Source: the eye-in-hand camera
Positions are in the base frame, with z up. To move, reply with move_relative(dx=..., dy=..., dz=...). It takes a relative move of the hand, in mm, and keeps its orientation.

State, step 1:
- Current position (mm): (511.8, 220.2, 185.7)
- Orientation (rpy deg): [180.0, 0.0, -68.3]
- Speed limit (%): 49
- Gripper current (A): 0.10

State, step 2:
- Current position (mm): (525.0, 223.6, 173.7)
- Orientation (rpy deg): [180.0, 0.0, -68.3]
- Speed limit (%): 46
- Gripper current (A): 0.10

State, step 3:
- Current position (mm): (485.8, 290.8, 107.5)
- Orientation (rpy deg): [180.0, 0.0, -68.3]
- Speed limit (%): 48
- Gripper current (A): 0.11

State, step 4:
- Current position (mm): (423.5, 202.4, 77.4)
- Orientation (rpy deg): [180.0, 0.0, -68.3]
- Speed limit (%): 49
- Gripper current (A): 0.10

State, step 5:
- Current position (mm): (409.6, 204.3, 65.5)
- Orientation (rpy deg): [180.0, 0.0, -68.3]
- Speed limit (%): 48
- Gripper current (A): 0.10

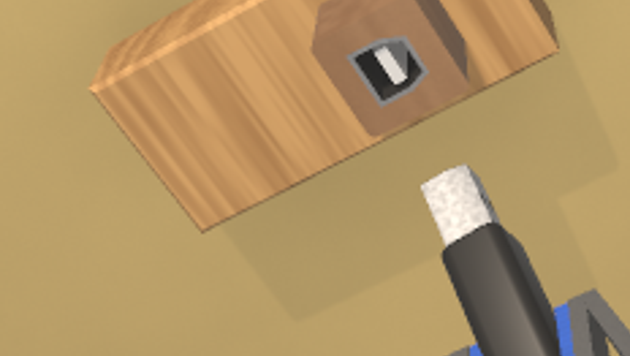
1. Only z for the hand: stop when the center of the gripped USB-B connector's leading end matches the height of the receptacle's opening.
move_relative(dx=0.0, dy=0.0, dz=-10.8)
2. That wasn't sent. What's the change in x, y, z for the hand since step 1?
(-102.2, -15.9, -120.2)
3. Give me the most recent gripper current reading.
0.10 A
